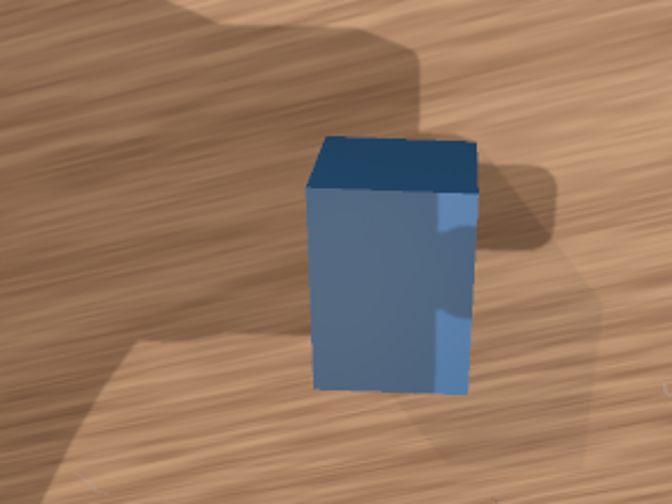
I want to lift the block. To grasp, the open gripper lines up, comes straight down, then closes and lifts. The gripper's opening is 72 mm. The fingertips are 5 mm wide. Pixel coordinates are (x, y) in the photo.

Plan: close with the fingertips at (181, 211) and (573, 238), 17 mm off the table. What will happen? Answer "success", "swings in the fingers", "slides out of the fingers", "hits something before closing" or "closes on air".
success
